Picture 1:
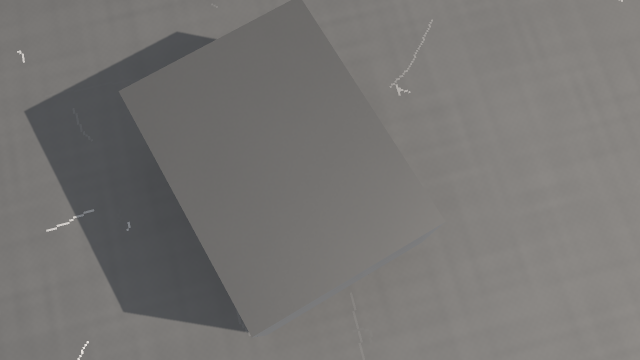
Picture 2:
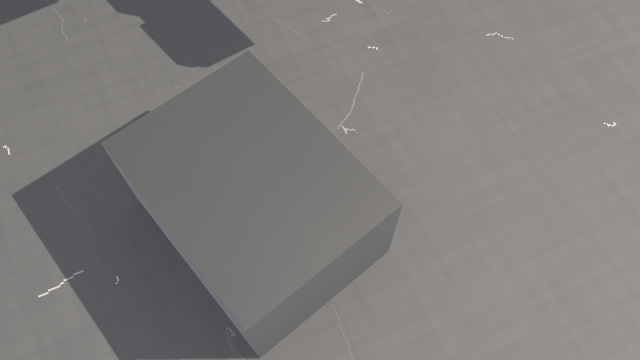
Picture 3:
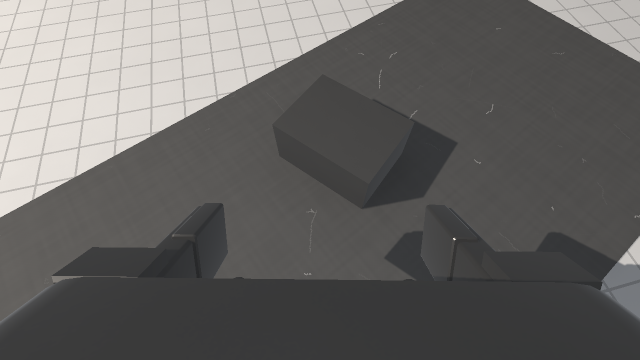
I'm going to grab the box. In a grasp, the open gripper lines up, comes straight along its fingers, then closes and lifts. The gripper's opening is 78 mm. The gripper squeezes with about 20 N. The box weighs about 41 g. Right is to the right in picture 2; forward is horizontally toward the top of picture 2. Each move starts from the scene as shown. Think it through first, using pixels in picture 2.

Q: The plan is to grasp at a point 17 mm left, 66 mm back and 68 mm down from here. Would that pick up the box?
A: Open fingertips: [201, 132] and [418, 180]
Their height above the table: 17 mm
Way in: a finger hits the box at [194, 88].
Answer: No

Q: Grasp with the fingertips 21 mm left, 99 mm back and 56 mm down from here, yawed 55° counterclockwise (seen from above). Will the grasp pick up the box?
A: Open fingertips: [185, 316] and [385, 160]
Their height above the table: 29 mm
Way in: clear.
The fingers overlap it by 24 mm from their tips.
Width at the pads: 56 mm
Once gripped, the pads press on it head-on.
Weight: about 41 g
Center of mass: [254, 200]
The pads can hold that.
Answer: Yes.

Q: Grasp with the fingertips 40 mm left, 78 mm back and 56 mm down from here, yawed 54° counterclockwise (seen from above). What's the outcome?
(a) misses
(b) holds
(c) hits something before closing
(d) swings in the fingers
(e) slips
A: Open fingertips: [126, 243] and [328, 107]
Their height above the table: 30 mm
Way in: clear.
The fingers overlap it by 23 mm from their tips.
Width at the pads: 56 mm
Once gripped, the pads press on it head-on.
Weight: about 41 g
Center of mass: [254, 200]
The pads can hold that.
Answer: b

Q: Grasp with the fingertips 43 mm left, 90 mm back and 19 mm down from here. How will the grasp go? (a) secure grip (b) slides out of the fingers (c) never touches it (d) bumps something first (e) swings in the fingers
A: Open fingertips: [59, 110] and [350, 176]
Their height above the table: 66 mm
Way in: clear.
Between the pads: nothing. They close 29 mm short of it.
Answer: c

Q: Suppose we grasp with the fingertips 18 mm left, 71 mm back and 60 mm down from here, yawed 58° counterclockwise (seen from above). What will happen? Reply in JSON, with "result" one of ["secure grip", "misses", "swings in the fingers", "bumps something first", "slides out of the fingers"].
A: Open fingertips: [211, 233] and [386, 92]
Their height above the table: 26 mm
Way in: a finger hits the box at [128, 168].
Answer: {"result": "bumps something first"}
